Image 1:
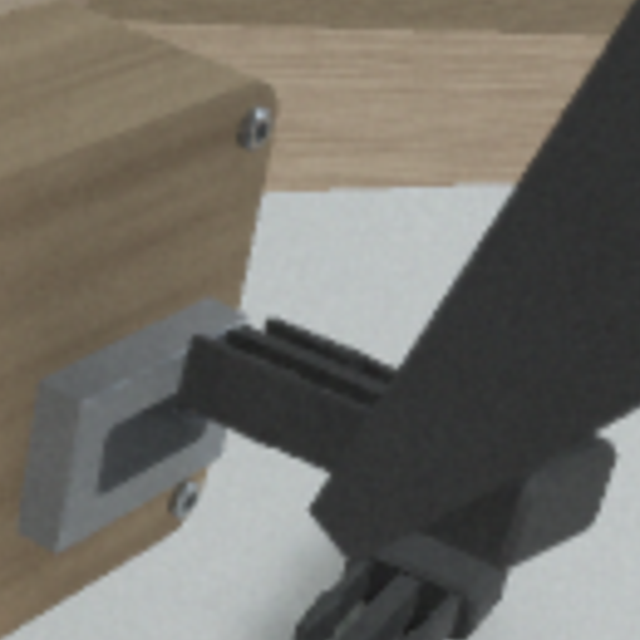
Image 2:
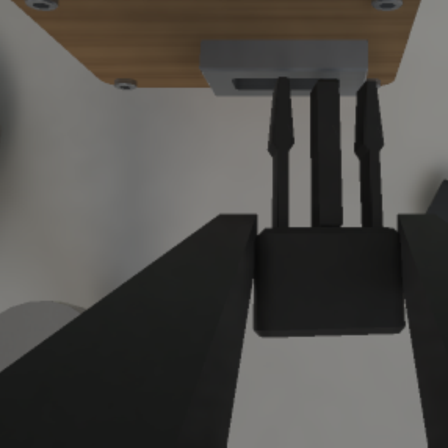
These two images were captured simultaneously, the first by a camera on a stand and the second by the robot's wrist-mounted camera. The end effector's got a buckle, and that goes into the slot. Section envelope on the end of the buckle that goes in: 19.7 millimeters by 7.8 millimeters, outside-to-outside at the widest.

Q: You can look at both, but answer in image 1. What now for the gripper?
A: Roll the buckle 11° counterclockwise, as seen from its tail end. Shift the buckle 10.5 mm toward the bottom of the picture and 2.0 mm to the near side. Then slide it straight in.
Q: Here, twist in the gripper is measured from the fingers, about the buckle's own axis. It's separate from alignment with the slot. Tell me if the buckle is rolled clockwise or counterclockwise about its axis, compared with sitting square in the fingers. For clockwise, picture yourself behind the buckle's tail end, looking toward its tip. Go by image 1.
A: clockwise
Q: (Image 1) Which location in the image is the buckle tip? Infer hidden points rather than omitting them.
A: x=225, y=358
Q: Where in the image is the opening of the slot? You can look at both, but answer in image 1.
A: x=157, y=433
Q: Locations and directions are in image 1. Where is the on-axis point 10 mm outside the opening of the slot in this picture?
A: x=232, y=471
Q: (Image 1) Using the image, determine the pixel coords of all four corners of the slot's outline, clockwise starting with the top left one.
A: x=106, y=429, x=218, y=369, x=205, y=436, x=94, y=499
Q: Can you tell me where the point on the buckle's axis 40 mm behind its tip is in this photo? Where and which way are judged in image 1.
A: x=554, y=503
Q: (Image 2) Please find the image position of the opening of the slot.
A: x=286, y=84
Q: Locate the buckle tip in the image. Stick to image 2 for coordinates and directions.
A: x=324, y=85
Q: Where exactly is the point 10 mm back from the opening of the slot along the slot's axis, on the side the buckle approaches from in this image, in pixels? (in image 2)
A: x=285, y=135
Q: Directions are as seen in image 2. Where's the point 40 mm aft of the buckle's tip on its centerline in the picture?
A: x=328, y=325
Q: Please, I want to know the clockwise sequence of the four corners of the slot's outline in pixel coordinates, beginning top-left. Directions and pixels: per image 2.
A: x=230, y=78, x=340, y=78, x=339, y=90, x=236, y=90
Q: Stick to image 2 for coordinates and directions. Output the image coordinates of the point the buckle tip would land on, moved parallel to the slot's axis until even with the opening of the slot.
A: x=324, y=73
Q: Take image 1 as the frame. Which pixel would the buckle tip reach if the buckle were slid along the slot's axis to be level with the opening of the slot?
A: x=208, y=350
